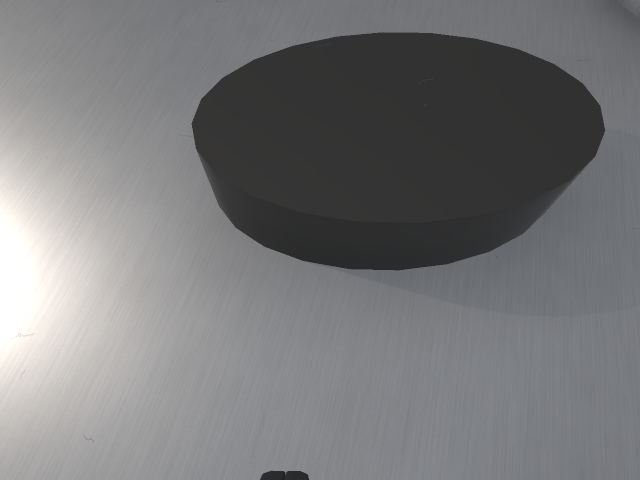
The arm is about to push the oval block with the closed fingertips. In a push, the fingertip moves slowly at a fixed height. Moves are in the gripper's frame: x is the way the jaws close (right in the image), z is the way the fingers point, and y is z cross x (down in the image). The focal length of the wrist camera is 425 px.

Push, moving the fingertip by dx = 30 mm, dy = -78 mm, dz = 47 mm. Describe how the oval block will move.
It slides along with almost no turn.

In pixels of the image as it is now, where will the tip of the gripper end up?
[378, 199]

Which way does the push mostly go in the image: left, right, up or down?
up

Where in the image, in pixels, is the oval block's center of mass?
[390, 148]

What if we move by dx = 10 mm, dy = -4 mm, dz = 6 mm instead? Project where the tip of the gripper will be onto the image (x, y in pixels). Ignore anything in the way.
[320, 450]

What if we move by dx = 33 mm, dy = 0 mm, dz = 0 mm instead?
[404, 478]
